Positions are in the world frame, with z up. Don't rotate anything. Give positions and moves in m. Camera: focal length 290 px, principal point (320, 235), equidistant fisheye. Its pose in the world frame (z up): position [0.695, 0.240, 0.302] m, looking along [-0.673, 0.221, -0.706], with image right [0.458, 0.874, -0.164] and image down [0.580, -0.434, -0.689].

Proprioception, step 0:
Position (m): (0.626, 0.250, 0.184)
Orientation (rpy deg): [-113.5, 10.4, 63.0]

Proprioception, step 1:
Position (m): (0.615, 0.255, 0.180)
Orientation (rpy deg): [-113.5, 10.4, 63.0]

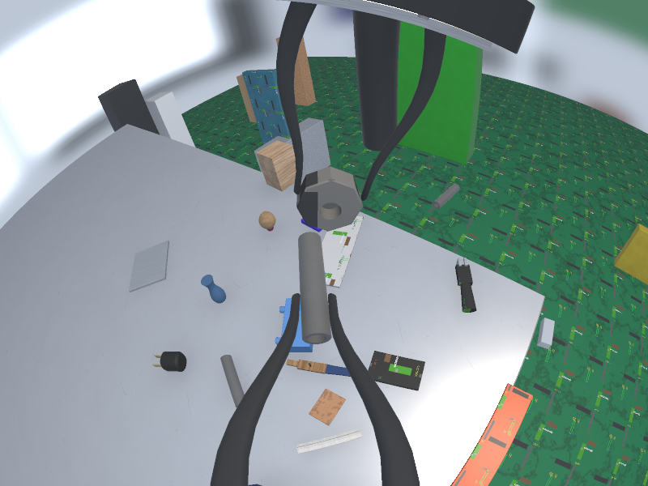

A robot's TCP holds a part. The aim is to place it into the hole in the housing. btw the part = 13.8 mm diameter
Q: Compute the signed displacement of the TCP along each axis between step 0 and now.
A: (-0.011, 0.005, -0.004)

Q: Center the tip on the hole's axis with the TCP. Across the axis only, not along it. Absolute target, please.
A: (0.621, 0.268, 0.177)

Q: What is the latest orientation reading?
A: [-113.5, 10.4, 63.0]
